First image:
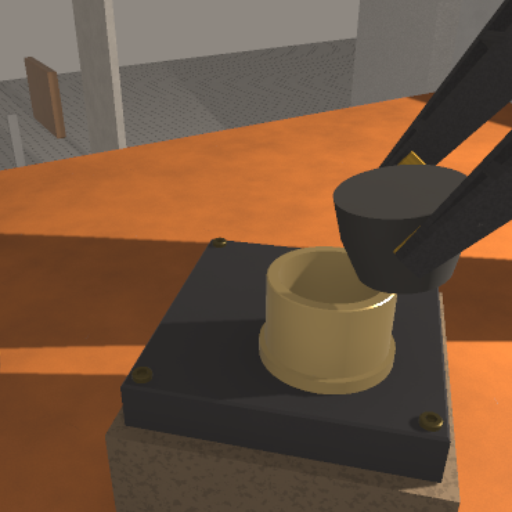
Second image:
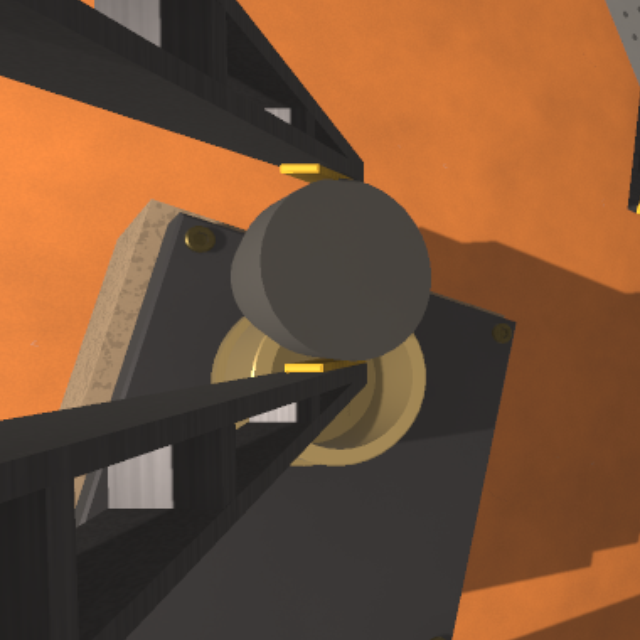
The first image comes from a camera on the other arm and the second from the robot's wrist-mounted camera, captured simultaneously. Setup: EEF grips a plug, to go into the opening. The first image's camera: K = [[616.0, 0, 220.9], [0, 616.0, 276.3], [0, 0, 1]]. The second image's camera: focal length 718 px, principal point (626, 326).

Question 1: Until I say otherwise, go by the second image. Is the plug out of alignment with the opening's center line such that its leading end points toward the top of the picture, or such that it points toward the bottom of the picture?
Up

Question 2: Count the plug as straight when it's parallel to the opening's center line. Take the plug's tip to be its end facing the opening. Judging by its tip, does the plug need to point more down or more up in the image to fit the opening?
down

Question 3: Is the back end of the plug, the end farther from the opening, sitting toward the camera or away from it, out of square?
Away from it

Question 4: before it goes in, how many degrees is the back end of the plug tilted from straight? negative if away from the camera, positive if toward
-9°

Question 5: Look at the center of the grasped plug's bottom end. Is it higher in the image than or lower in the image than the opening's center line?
Higher

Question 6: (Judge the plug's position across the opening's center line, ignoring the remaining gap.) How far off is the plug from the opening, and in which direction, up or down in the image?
23.4 mm up

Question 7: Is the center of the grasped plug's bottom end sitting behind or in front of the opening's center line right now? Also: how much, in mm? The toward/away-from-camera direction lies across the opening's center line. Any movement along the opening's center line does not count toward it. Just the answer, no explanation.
In front, 11.7 mm

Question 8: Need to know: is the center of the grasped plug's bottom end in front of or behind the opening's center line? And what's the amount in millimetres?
In front, 11.7 mm
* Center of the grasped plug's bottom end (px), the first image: (403, 269)
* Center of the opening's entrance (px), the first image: (331, 275)
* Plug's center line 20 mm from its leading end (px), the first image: (401, 202)
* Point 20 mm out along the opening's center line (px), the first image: (336, 217)
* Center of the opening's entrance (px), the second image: (346, 378)
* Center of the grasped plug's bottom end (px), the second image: (294, 281)
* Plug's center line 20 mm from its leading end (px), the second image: (343, 271)
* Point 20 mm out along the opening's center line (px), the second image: (380, 377)
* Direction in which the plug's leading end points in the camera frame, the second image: [-0.77, 0.05, 0.64]
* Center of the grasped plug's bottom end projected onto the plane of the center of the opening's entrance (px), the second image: (275, 287)
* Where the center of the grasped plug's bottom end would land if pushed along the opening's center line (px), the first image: (397, 311)

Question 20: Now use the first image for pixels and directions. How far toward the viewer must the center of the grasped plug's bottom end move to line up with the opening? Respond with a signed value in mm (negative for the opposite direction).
-16.4

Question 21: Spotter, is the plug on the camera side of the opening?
Yes
